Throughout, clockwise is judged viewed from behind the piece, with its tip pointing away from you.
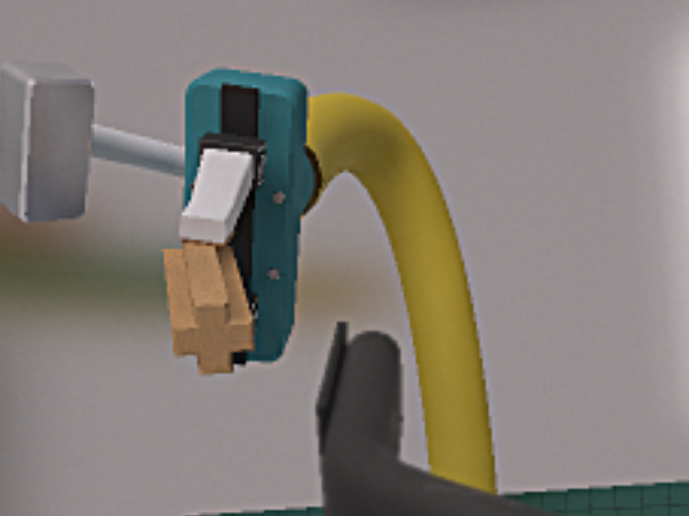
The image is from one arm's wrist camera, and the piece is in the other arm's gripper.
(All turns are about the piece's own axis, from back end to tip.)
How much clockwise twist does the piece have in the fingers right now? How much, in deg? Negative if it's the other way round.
6
